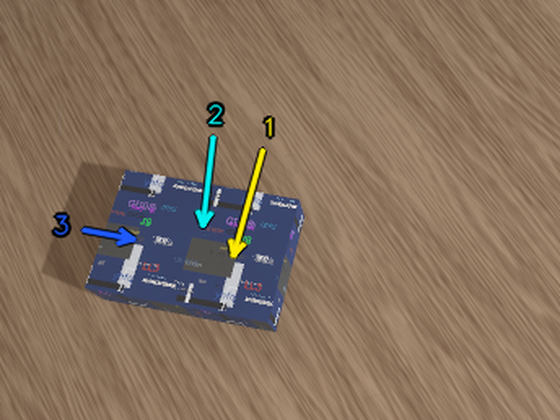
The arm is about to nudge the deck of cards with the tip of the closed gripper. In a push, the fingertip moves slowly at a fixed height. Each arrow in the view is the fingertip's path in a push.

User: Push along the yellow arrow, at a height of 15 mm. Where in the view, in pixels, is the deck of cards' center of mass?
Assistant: (200, 250)

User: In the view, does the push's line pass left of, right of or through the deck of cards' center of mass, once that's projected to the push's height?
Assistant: Right of it

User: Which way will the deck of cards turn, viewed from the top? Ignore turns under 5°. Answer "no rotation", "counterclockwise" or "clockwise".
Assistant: clockwise
